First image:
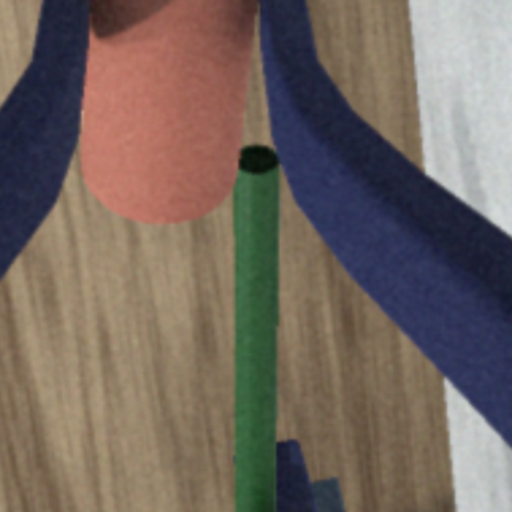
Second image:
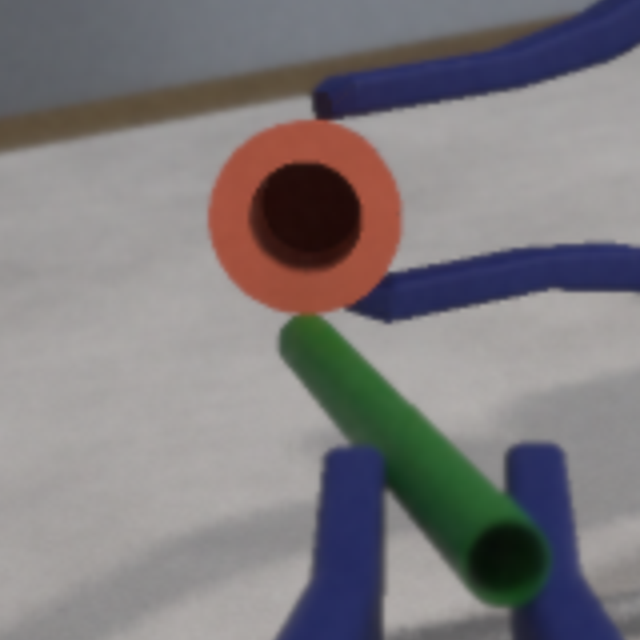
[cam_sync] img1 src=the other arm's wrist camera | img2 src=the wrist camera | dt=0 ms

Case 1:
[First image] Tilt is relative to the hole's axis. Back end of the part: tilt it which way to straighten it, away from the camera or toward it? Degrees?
Away from the camera, 8°

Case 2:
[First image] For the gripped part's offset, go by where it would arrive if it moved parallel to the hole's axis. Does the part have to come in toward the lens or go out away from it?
in

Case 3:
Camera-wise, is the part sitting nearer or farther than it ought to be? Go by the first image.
farther

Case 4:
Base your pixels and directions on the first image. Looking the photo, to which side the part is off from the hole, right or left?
Right

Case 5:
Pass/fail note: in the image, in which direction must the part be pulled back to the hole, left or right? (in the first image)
Left

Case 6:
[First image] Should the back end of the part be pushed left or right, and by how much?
Left, 5°

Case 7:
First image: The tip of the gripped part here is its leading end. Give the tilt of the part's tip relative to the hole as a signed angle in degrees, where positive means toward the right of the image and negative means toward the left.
-5°
